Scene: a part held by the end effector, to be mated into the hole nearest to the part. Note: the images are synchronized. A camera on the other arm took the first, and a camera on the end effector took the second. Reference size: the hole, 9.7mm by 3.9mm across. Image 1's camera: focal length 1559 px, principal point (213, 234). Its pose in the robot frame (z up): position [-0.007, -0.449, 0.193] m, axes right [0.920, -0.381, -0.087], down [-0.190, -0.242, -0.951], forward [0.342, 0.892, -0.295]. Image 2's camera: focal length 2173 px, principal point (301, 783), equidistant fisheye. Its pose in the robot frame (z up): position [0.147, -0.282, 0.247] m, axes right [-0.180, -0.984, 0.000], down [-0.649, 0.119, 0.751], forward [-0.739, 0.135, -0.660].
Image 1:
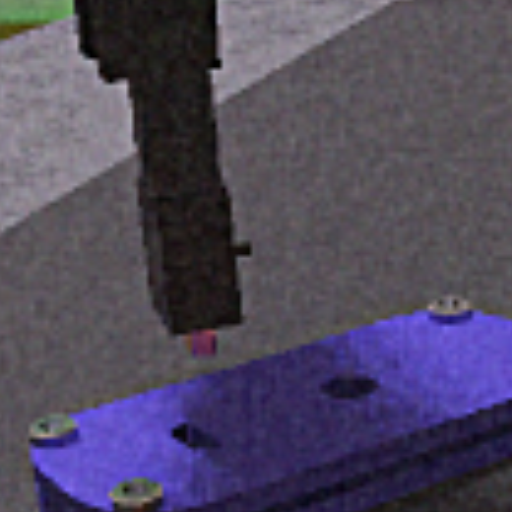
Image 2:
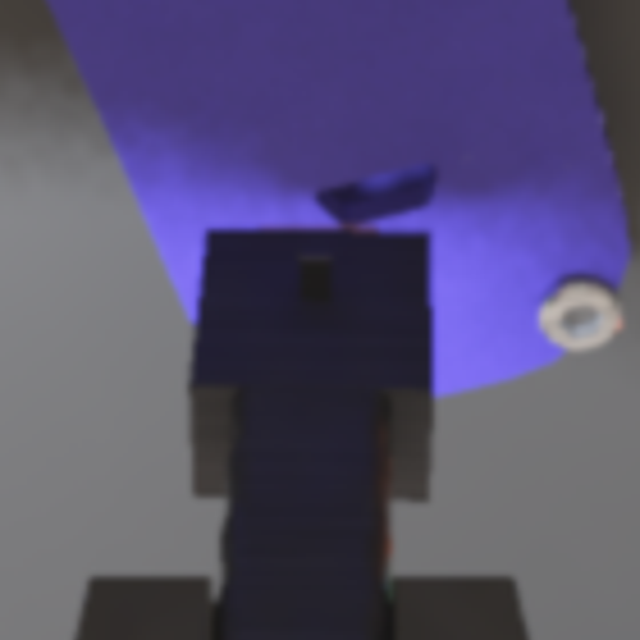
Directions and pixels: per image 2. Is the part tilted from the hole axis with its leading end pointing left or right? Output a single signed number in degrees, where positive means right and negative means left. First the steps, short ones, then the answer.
Leading end at (319, 242)
30 mm back along its center line: (308, 523)
If it were straight, that would be at (322, 519)
The difference has a component of 14.4 px left
At about 16.29 px/mm, that's 14.4 / 16.29 = 0.9 mm
Its tail end leans asin(0.9 / 30) = 2° that way, so its leading end points right
Final answer: 2
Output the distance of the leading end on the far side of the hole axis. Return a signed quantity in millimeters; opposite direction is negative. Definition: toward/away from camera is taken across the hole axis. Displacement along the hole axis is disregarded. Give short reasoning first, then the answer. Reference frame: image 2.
Image 2: leading end at (319, 242), hole at (380, 197)
Image 1: leading end at (199, 348), hole at (192, 437)
Let g be the gap along the axis, d the offset away from image 2's camera, and s the offset to the right in image 2
s ≈ -4.6 mm
In image 2 it looks 3.1 mm out along the axis: 0.55 g + 0.84 d + 0.02 s = 3.1
In image 1 it looks 11.5 mm out along the axis: 0.91 g - 0.08 d - 0.41 s = 11.5
Solving: g = 10.3 mm, d = -2.9 mm
Final answer: -2.9
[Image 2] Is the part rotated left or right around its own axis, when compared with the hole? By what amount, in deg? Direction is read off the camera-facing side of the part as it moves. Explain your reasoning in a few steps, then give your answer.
Across its leading end, its midline runs from (258, 242) to (380, 244)
Matched to the hole, that would run from (261, 257) to (378, 228)
So it's rolled about 18° right
Final answer: Right, 18 degrees
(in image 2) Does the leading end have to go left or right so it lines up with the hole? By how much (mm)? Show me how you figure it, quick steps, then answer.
Leading end at (319, 242), hole at (380, 197)
Gap along the axis ≈ 10.4 mm
Pushed straight in, it lands at (318, 166)
Its miss has a component of 60.5 px left
Scale that way ≈ 13.2 px/mm
Offset = 60.5 / 13.2 = 4.6 mm
Final answer: Right, 4.6 mm
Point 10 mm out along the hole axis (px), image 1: (185, 367)
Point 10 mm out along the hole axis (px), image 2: (384, 272)
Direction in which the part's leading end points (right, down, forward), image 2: [0.03, -0.76, 0.65]
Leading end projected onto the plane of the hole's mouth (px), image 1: (206, 420)
